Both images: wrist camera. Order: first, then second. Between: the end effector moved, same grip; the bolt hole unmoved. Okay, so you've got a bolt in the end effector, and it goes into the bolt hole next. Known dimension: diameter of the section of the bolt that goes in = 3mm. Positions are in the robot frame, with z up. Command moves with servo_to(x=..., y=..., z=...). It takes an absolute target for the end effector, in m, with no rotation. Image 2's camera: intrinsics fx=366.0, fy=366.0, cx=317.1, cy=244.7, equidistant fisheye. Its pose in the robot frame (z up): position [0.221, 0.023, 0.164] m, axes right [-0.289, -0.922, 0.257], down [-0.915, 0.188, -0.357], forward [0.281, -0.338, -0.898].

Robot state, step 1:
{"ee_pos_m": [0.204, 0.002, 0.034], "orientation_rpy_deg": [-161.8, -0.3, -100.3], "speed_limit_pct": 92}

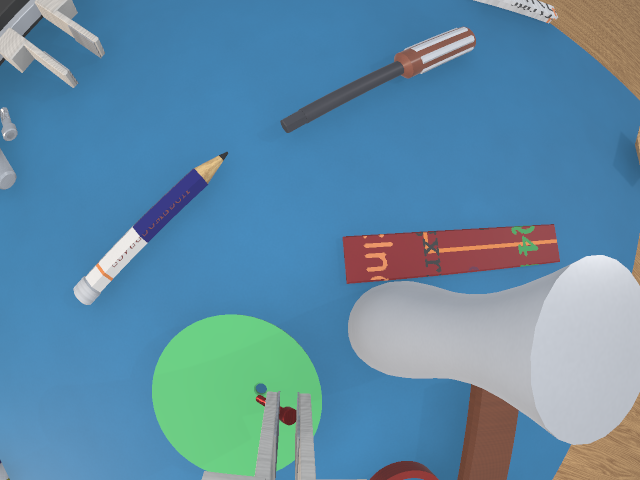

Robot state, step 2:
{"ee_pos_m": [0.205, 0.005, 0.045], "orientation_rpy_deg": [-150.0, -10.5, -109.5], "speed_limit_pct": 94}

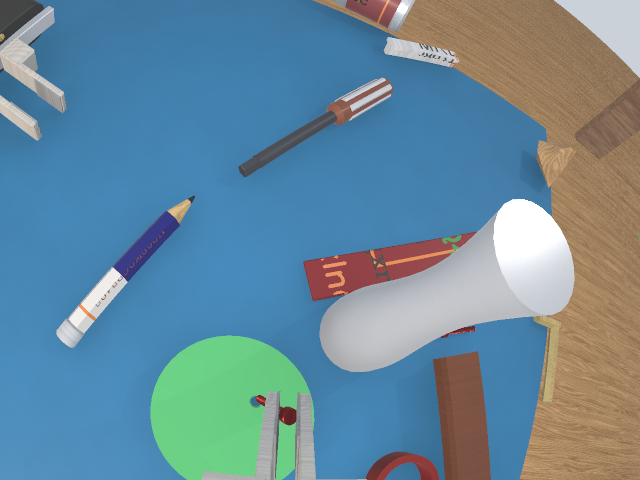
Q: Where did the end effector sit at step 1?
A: [0.204, 0.002, 0.034]
